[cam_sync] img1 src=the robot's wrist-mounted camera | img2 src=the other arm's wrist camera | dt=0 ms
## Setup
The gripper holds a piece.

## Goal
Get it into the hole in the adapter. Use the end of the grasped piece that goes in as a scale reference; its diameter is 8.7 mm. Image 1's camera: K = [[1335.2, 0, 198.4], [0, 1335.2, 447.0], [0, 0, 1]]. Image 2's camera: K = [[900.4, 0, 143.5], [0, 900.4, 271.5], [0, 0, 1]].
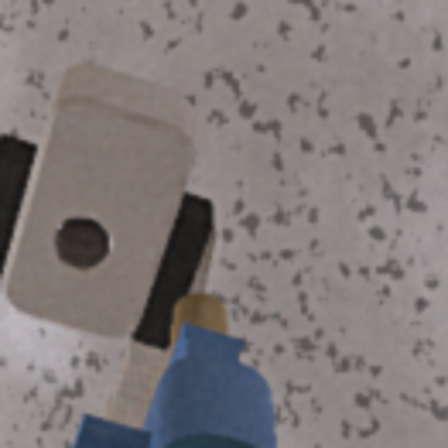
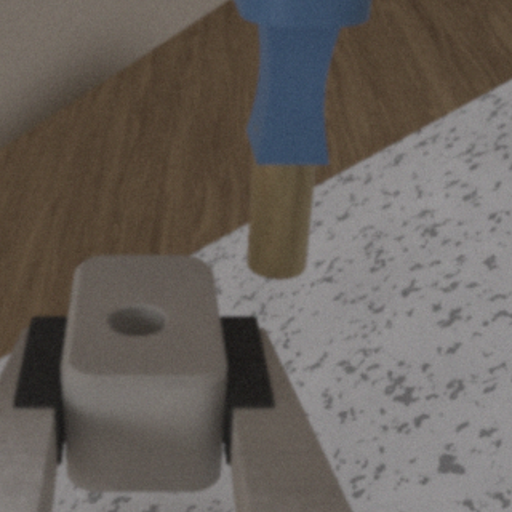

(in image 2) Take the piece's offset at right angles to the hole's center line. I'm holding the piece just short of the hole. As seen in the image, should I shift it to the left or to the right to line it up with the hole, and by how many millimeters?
To the left, 20.6 mm
